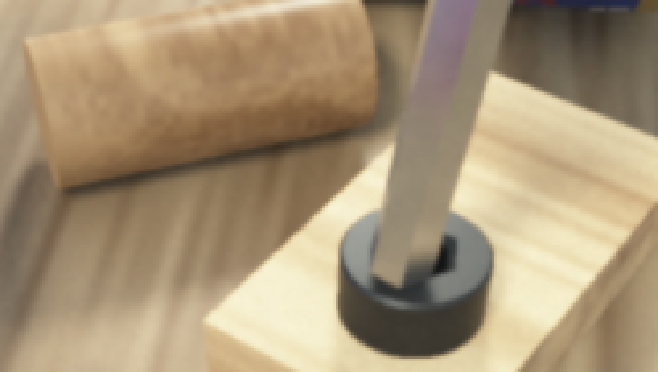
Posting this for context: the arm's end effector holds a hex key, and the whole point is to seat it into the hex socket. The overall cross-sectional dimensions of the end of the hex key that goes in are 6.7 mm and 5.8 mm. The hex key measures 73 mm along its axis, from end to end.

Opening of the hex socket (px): [416, 251]
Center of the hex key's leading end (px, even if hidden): [399, 266]
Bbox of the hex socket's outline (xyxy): [383, 228, 448, 275]
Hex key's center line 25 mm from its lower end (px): [456, 47]
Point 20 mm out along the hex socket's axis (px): [436, 78]
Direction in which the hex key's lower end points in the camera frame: [-0.10, 0.59, 0.80]
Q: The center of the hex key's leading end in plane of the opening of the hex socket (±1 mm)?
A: Yes
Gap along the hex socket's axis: 0.5 mm
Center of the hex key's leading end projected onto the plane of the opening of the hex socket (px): [398, 270]
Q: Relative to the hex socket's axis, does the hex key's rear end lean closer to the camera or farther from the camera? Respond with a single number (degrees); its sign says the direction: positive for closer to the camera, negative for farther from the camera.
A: +1
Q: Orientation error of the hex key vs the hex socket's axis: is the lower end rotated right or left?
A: Left
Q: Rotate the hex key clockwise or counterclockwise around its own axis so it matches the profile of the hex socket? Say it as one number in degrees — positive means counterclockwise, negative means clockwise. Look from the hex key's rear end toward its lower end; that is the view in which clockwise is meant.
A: -4
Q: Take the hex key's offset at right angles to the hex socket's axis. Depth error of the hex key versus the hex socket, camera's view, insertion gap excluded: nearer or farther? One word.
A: nearer
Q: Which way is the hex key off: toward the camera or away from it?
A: Toward the camera, 2.9 mm.
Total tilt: 7 degrees
